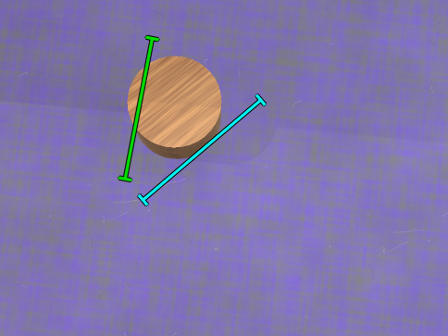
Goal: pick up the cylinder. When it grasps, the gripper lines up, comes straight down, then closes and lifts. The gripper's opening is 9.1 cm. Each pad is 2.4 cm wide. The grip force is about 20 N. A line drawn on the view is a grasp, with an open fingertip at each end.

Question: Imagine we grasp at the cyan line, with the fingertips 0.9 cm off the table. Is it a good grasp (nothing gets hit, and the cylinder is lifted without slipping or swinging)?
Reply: No
